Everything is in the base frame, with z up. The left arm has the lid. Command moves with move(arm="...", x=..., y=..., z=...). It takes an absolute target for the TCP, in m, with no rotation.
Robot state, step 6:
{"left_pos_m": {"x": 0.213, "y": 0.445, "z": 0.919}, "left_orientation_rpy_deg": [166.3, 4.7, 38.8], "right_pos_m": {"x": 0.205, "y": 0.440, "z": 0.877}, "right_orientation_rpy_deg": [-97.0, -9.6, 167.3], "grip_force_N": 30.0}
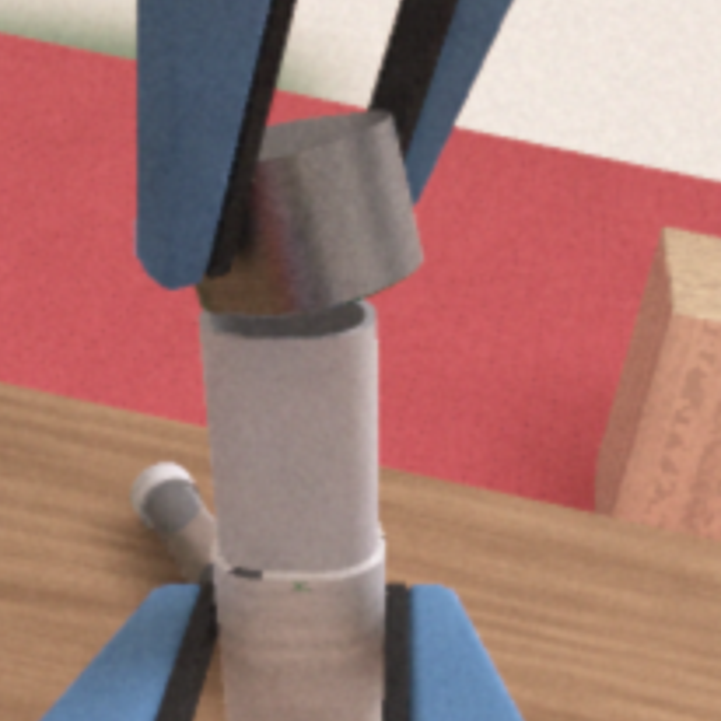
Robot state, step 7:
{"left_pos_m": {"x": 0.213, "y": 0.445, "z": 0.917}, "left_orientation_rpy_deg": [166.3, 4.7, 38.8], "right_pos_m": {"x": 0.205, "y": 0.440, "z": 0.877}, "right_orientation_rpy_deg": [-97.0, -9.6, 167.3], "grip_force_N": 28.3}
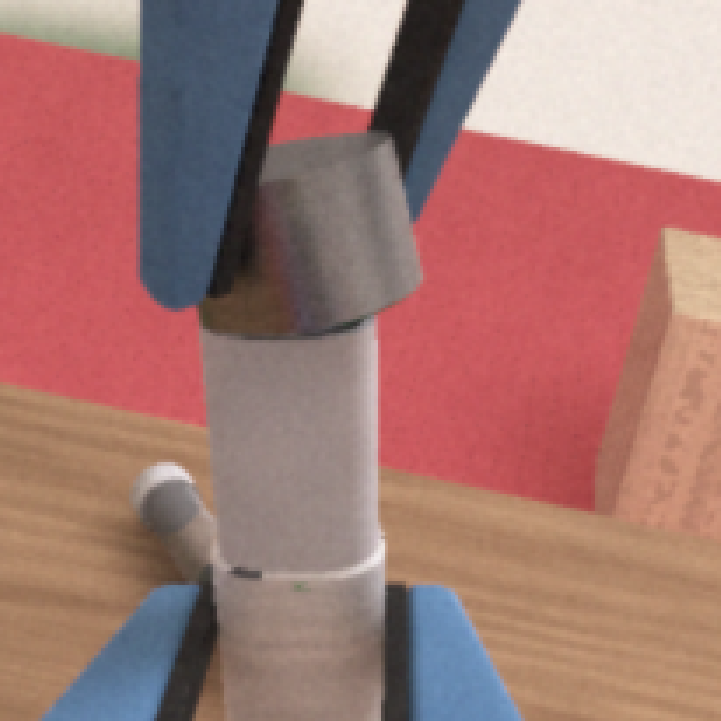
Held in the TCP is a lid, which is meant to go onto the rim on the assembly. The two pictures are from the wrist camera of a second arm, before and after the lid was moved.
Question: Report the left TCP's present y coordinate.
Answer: 0.445
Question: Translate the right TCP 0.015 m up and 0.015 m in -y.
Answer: move(arm="right", x=0.205, y=0.425, z=0.892)
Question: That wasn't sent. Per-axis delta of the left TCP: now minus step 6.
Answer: {"x": 0.000, "y": 0.000, "z": -0.002}
